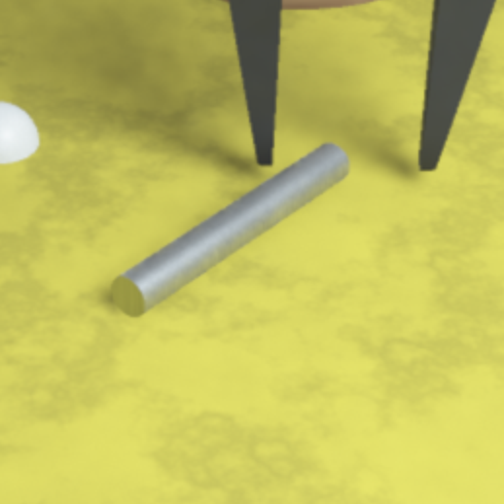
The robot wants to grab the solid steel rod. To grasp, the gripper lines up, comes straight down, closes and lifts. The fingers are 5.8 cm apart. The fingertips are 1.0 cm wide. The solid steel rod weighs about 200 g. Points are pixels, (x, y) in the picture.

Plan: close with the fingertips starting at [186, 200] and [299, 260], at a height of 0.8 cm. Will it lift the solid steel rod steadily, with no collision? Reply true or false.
true
